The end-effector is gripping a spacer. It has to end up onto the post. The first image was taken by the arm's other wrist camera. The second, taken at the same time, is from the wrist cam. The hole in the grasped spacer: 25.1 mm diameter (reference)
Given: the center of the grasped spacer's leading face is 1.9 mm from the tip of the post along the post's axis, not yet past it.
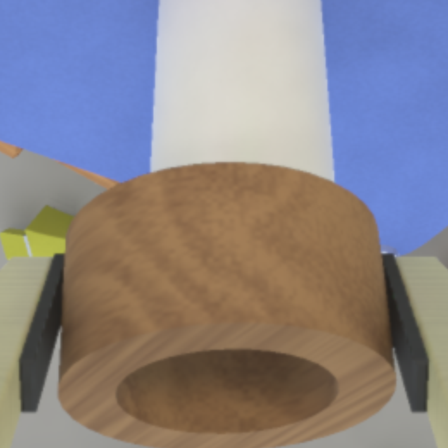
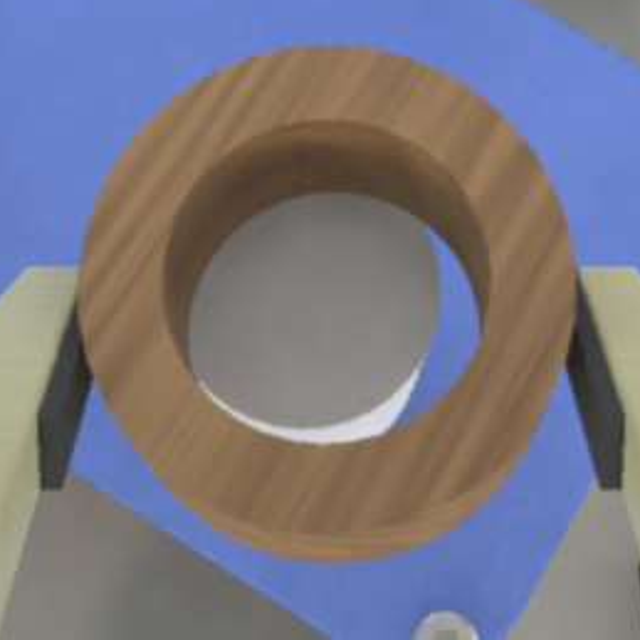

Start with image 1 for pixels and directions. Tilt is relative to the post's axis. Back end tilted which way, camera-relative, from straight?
Away from the camera.

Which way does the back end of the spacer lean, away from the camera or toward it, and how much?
Away from the camera, 5.4 degrees.

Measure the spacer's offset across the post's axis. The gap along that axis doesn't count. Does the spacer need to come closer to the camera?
No.

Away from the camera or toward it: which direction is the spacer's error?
Toward the camera.

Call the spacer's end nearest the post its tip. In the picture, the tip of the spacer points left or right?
left

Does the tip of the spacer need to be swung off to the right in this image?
Yes.

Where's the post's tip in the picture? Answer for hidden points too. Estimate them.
[243, 248]

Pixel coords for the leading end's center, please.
[222, 243]

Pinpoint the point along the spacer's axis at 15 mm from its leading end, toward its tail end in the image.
[226, 360]

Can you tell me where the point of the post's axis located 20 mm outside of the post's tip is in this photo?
[244, 396]

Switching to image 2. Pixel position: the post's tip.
[303, 288]

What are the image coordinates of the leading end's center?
[333, 332]

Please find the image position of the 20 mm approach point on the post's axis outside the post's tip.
[300, 246]

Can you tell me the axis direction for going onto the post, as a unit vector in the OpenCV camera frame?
[0.00, 0.33, 0.94]

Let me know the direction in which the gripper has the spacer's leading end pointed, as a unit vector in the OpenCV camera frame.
[0.03, 0.42, 0.91]

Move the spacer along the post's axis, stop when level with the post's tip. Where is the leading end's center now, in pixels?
[333, 335]

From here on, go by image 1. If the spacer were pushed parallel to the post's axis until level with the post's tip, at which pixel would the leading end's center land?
[222, 229]
